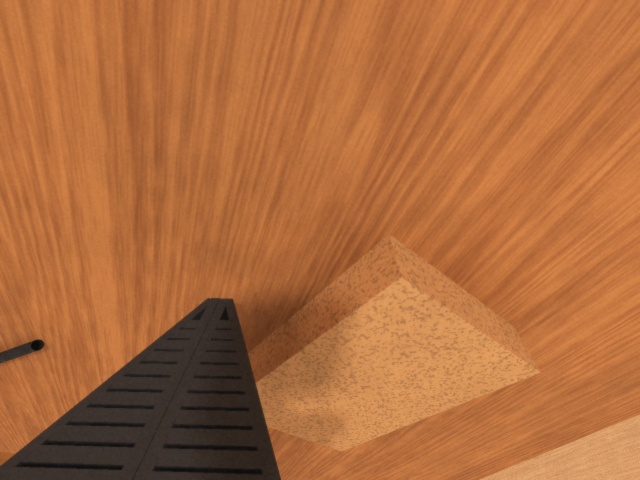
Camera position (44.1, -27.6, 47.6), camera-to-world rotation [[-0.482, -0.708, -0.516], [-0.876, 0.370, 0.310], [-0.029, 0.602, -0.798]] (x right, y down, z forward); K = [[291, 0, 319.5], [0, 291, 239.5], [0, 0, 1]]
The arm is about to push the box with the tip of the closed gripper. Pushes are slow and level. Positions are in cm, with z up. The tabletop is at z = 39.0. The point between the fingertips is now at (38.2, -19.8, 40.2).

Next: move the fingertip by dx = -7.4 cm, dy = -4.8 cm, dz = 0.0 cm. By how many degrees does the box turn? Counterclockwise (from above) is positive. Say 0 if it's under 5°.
-35

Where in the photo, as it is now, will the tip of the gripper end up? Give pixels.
(405, 369)

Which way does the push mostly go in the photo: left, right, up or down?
right
